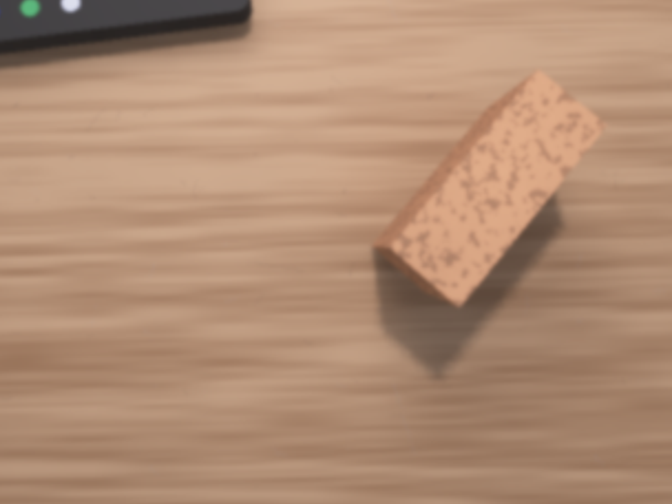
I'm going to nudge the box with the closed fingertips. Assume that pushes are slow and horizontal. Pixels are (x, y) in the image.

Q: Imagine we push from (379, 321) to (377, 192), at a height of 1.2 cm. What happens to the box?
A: It slides, and turns clockwise by about 30° (seen from above).
